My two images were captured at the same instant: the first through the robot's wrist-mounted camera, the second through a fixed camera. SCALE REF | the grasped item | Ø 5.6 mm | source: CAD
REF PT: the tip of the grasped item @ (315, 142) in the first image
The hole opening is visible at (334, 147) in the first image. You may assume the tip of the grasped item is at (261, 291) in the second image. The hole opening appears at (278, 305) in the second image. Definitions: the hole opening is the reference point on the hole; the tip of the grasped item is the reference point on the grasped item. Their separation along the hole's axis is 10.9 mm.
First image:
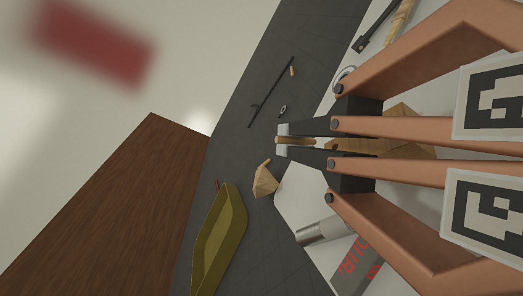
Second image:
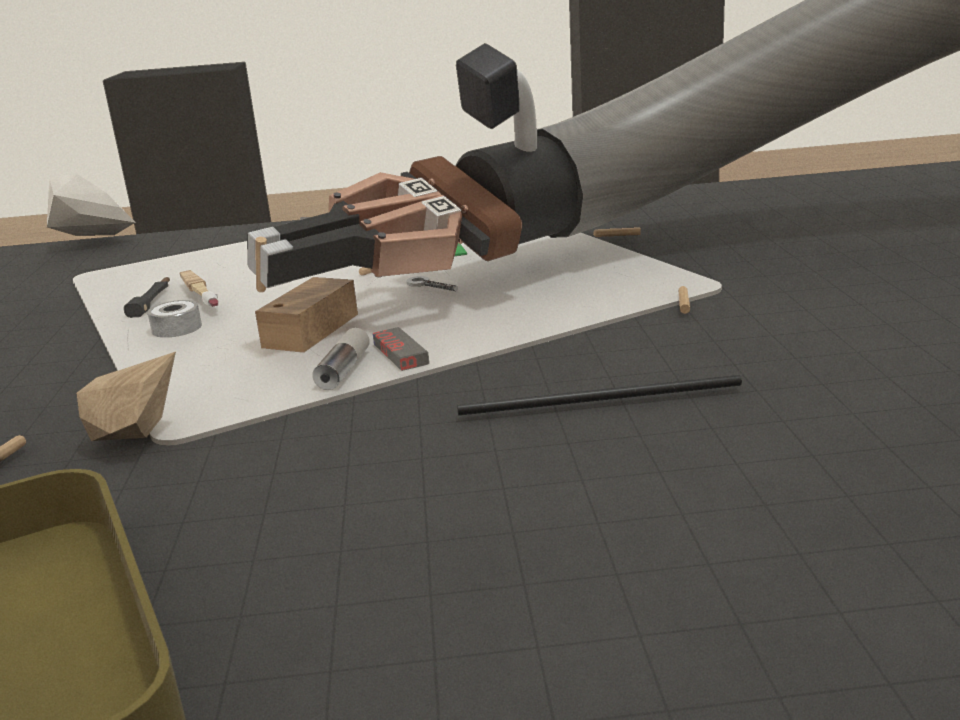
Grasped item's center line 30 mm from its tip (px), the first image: (281, 139)
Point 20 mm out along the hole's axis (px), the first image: (314, 136)
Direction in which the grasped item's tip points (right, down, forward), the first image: [0.94, 0.04, 0.34]
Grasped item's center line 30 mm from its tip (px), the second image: (261, 245)
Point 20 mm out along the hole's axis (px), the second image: (272, 271)
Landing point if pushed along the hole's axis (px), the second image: (264, 310)
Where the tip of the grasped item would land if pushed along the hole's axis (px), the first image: (326, 147)
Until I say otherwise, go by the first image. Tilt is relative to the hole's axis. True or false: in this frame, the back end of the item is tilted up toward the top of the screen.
False
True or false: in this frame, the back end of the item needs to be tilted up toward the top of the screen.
True
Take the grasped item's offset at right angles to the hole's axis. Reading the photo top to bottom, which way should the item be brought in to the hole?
Toward the top
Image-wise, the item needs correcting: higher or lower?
Higher
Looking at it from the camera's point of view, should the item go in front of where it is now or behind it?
front
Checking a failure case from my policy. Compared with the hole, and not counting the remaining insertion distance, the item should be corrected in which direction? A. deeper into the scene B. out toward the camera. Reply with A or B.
B
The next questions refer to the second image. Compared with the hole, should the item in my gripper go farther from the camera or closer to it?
It should go farther from the camera.
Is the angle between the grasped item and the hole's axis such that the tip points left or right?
Left
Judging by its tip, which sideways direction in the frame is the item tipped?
Left
